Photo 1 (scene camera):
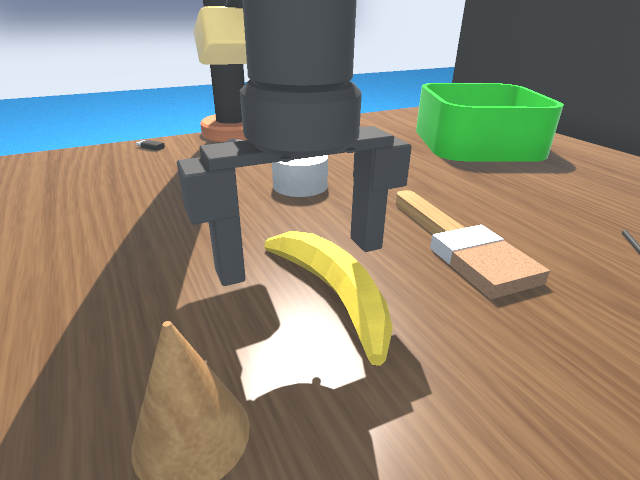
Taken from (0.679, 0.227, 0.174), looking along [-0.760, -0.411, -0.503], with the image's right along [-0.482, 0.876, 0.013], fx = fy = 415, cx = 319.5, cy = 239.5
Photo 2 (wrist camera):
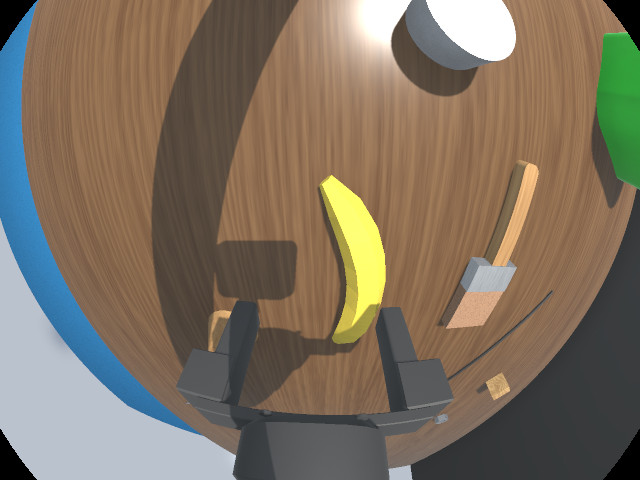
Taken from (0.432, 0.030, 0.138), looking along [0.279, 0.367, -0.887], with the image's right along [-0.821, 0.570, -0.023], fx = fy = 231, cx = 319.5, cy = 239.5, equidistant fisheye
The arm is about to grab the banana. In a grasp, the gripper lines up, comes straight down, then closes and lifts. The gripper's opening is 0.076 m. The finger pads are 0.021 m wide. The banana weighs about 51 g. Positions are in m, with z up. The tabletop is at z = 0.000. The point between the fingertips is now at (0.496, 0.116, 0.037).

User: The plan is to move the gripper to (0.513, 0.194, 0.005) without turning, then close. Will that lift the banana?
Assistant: No.
